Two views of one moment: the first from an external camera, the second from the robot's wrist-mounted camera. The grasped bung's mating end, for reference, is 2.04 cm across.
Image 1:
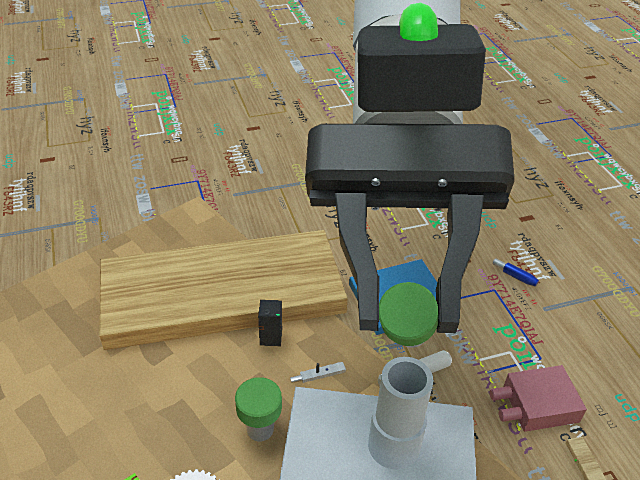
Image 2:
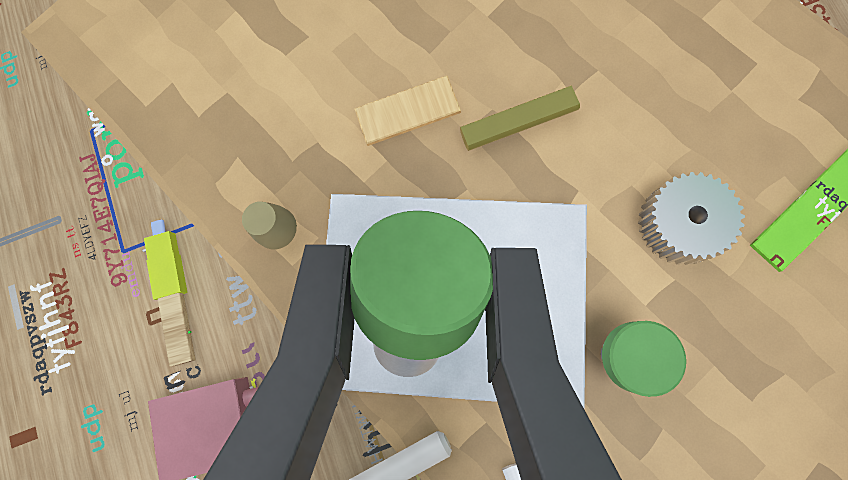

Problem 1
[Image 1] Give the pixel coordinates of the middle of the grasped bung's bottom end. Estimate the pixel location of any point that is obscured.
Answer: (411, 331)
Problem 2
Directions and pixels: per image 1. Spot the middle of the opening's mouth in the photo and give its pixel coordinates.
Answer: (407, 377)
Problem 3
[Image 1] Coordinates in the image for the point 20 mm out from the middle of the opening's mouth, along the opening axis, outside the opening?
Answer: (411, 354)
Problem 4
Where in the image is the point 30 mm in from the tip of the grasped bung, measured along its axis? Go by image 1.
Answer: (408, 314)
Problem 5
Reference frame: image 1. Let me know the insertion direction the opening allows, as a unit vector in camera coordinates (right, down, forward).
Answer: [-0.03, 0.73, 0.68]
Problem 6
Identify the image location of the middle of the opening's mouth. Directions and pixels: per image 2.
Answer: (416, 304)
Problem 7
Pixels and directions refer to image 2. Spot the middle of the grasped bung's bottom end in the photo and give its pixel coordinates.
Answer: (407, 344)
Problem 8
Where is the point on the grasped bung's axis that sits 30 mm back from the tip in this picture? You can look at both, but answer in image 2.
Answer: (419, 286)
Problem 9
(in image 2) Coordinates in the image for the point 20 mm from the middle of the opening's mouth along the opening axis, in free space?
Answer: (409, 299)
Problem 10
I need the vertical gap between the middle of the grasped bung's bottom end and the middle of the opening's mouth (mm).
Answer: 24.7 mm
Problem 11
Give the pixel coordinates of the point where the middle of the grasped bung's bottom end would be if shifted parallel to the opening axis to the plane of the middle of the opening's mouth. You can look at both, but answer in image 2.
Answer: (416, 343)
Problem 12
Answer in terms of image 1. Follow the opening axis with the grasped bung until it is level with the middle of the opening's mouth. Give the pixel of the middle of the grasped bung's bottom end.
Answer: (406, 360)
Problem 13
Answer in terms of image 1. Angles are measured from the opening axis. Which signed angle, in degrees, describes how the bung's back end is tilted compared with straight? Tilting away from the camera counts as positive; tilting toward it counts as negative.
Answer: -26°
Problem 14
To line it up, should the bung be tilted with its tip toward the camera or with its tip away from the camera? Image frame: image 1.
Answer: Tilt it 26° with its tip toward the camera.
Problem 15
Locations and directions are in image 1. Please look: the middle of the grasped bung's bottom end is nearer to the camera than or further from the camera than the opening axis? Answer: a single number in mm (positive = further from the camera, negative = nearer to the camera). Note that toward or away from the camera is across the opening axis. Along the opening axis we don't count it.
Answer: 11.4
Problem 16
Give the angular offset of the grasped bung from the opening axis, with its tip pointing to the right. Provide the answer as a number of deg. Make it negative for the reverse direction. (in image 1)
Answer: 6
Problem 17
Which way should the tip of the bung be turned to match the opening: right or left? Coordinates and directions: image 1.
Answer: Left
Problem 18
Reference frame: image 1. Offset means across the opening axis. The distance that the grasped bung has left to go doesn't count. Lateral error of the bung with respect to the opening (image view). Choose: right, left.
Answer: Left
